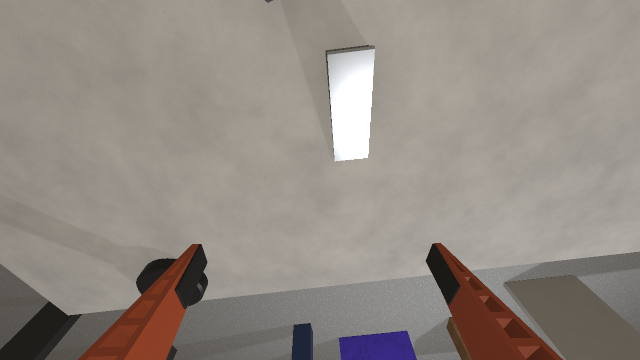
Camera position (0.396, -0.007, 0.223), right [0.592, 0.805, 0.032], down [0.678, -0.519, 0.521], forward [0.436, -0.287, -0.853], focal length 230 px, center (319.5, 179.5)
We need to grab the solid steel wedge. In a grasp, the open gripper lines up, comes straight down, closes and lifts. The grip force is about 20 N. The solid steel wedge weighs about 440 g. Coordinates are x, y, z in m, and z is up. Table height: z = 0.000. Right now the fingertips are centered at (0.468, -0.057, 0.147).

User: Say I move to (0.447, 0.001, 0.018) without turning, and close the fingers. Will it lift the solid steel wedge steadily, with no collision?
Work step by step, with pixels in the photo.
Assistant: Open fingertips: (291, 87) and (417, 90)
Their height above the table: 0.018 m
Way in: clear.
The fingers overlap it by 0.005 m from their tips.
Width at the pads: 0.037 m
Once gripped, the pads press on it about 5° from head-on.
Weight: about 440 g
Center of mass: (349, 96), 0.008 m horizontally from the middle of where it's gripped
The pads can hold that.
Answer: Yes

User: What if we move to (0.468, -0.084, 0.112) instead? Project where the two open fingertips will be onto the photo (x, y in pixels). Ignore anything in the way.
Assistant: (198, 227) and (366, 227)

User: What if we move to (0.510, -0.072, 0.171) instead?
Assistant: (234, 354) and (453, 348)

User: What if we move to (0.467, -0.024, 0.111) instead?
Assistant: (267, 176) and (454, 177)

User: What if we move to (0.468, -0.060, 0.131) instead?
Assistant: (212, 232) and (410, 231)

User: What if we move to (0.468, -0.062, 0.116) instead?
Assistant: (220, 215) and (398, 215)

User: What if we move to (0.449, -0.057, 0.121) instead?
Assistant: (195, 194) and (394, 195)

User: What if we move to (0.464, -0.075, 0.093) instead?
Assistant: (214, 198) and (369, 199)

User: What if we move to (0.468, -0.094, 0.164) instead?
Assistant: (135, 319) and (371, 315)
